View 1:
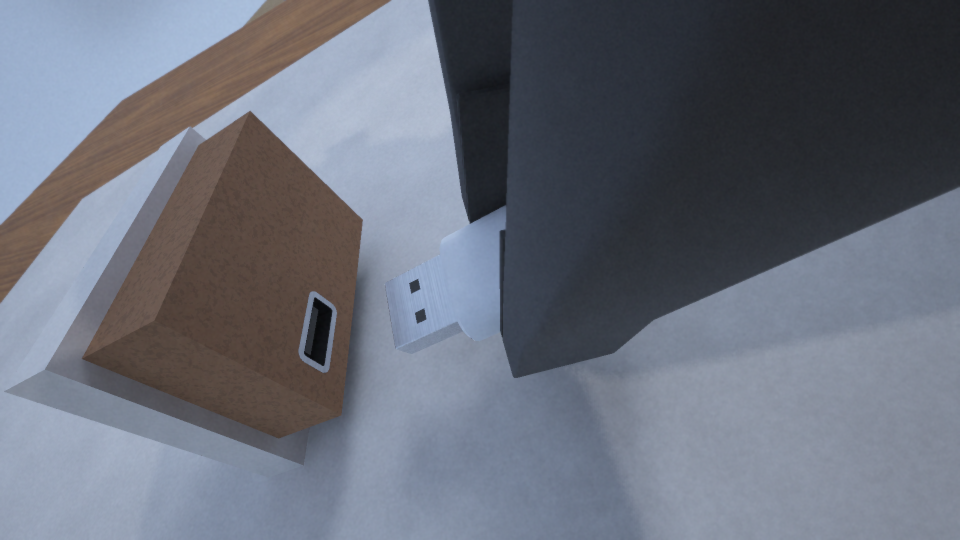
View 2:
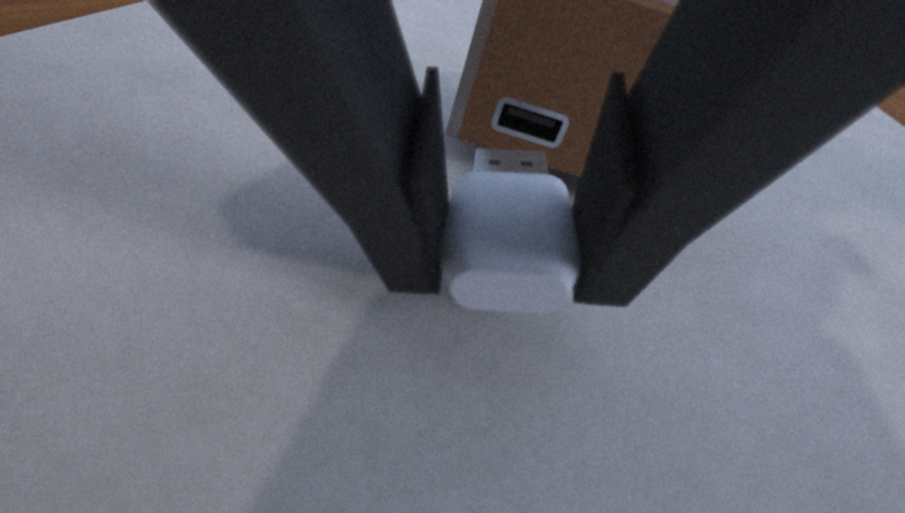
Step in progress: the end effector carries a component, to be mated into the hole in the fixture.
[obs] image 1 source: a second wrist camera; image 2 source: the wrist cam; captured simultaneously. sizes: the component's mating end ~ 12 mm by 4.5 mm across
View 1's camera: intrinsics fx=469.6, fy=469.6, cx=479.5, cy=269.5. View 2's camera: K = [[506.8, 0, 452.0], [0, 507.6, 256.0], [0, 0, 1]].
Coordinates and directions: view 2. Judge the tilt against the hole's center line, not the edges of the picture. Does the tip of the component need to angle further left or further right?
Further right
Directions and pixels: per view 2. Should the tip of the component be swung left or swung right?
It should be swung right.
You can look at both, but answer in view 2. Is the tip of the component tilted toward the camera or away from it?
away
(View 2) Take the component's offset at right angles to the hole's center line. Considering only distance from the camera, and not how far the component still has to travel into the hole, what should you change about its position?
Move it closer to the camera
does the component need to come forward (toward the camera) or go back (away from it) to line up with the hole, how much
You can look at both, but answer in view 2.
forward, 0.6 mm
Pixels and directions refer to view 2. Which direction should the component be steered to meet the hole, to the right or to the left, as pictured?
It should be steered to the right.
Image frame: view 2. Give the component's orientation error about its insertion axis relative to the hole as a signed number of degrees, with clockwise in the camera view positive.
-15.3°
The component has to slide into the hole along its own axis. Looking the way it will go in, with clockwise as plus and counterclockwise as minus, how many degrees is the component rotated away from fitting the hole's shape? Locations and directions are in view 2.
-15.3°
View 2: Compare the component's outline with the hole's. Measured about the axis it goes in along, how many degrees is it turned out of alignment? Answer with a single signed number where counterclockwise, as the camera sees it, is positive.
+15.3 degrees
